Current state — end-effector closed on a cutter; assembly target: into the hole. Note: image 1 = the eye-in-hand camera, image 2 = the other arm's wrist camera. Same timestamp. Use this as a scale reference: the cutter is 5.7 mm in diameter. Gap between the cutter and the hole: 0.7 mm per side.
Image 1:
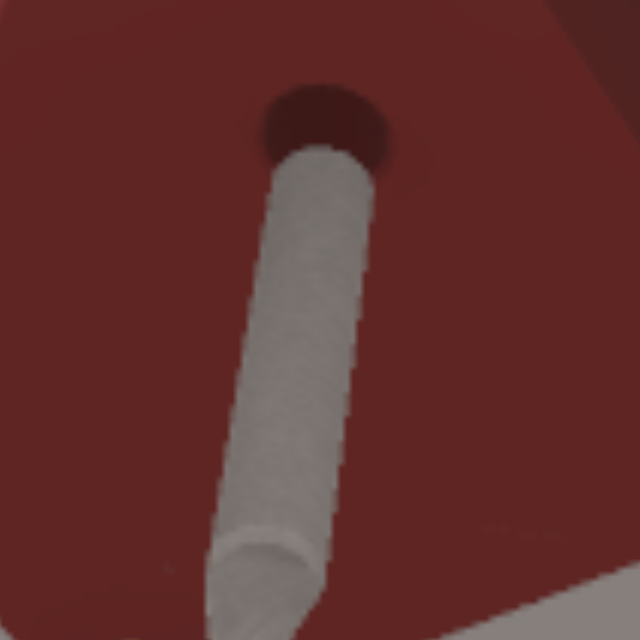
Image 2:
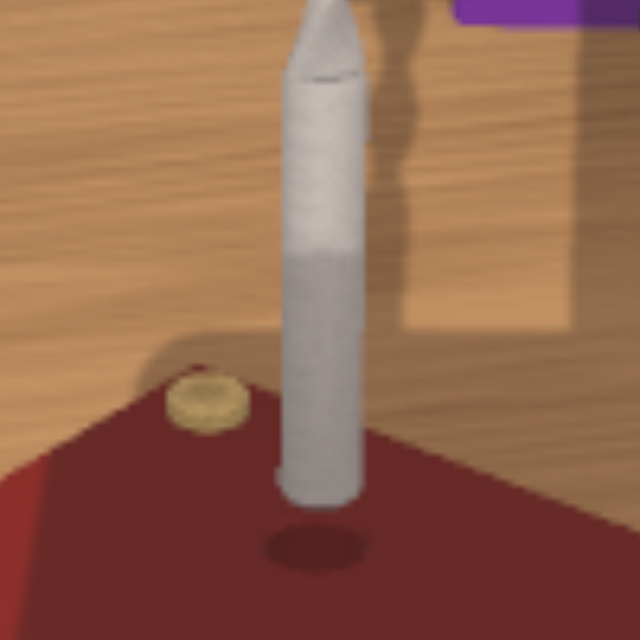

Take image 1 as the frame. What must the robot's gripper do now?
It's lined up and straight, so guide it straight in.
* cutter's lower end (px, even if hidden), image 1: (323, 183)
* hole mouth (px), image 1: (324, 142)
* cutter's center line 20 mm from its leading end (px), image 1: (290, 407)
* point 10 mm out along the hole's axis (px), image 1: (309, 245)
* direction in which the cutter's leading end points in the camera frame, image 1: [0.14, -0.52, 0.84]
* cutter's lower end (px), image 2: (320, 493)
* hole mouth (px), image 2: (315, 542)
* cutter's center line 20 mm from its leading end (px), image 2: (323, 242)
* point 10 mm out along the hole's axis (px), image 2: (317, 420)
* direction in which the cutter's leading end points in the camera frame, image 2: [-0.02, 0.89, 0.46]
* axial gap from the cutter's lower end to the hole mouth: 4.0 mm
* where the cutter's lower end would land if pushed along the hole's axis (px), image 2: (319, 542)
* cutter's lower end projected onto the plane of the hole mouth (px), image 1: (329, 143)

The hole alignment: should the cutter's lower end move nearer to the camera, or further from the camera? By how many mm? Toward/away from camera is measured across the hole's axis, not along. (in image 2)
0.1 mm nearer
